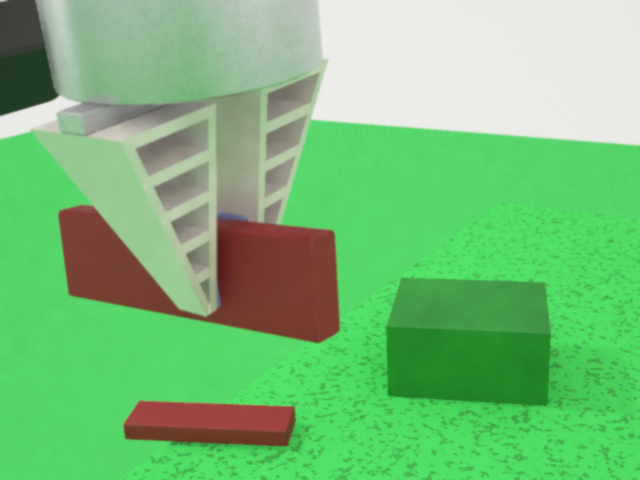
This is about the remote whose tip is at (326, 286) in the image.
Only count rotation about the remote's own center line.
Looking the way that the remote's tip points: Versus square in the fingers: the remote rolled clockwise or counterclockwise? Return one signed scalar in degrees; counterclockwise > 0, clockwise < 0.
9

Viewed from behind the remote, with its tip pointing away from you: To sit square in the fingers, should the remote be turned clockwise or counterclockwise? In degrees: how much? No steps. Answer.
clockwise, 9°
